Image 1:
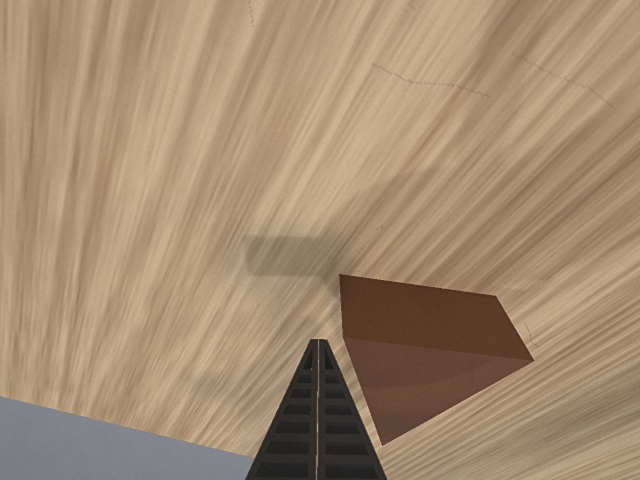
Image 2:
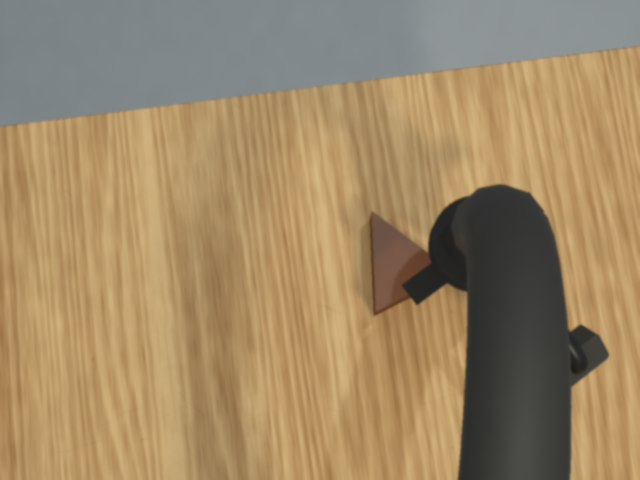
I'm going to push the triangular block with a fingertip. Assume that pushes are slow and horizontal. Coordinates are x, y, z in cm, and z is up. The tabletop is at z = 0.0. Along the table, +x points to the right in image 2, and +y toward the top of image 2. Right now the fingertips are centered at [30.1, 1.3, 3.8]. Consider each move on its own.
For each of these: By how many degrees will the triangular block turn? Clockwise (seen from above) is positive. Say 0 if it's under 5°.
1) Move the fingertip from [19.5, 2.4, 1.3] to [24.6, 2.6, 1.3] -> 30
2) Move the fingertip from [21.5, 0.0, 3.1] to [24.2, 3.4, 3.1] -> 24
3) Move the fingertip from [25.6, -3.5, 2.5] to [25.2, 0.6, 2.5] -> 0
